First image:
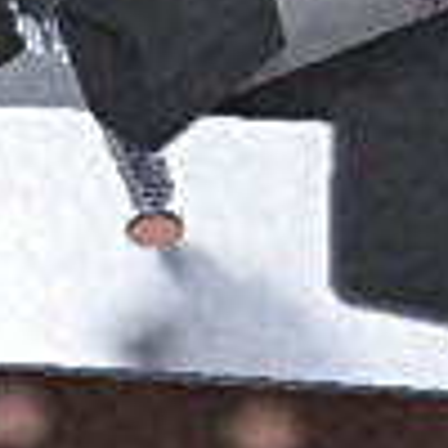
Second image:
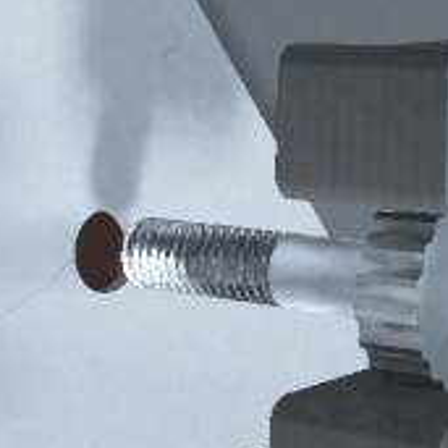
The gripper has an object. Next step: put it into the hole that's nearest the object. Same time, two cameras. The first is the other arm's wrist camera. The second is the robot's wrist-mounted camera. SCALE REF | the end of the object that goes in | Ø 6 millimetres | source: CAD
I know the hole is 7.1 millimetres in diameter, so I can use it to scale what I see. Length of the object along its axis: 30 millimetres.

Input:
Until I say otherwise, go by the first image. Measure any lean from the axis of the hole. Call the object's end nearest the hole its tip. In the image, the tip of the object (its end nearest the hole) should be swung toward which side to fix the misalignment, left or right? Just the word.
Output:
left

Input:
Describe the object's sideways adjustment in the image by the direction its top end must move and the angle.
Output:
Right, 9°
